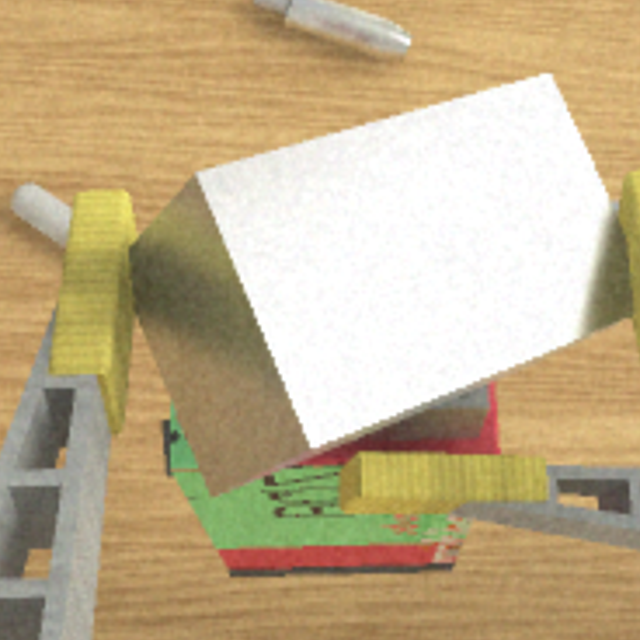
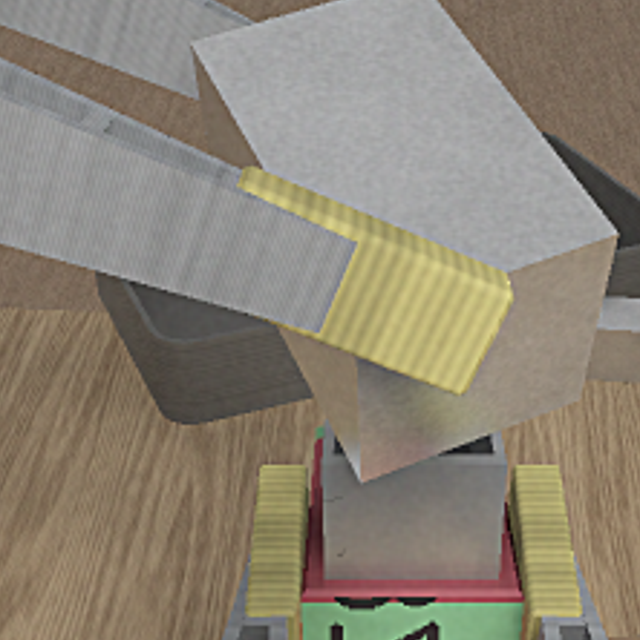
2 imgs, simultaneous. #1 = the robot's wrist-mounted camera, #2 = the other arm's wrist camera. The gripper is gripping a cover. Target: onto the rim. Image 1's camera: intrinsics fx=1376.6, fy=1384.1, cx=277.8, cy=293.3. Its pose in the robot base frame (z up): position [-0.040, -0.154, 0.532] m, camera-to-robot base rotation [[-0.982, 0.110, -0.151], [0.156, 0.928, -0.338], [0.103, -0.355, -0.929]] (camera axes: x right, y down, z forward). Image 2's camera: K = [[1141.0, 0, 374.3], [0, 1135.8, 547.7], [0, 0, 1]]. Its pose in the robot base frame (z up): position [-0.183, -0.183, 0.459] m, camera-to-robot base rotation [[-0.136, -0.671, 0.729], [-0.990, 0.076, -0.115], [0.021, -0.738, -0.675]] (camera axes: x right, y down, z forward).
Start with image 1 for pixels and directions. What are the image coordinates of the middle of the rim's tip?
[329, 328]
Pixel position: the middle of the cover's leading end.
[329, 319]
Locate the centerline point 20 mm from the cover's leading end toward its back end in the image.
[416, 260]
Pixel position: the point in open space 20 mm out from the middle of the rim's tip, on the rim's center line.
[326, 269]
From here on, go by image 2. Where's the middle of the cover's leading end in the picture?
[390, 307]
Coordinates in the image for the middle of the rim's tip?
[410, 391]
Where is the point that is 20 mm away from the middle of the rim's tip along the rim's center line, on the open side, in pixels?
[413, 229]
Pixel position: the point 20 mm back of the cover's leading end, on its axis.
[390, 171]
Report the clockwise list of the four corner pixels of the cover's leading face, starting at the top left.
[220, 222], [414, 160], [579, 401], [361, 484]
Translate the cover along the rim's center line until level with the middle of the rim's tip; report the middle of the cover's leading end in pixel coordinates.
[389, 392]
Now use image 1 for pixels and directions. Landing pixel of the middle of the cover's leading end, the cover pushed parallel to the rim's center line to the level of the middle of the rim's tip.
[331, 349]
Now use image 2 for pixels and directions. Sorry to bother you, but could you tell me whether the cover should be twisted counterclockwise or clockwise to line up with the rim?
Clockwise
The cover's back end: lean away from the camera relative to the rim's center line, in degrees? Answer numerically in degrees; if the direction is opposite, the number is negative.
-26
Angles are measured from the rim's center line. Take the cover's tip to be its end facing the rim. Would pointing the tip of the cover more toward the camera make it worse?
No
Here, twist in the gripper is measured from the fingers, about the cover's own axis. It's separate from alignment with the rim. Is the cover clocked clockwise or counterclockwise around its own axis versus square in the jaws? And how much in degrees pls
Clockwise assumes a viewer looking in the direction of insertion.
counterclockwise, 24°
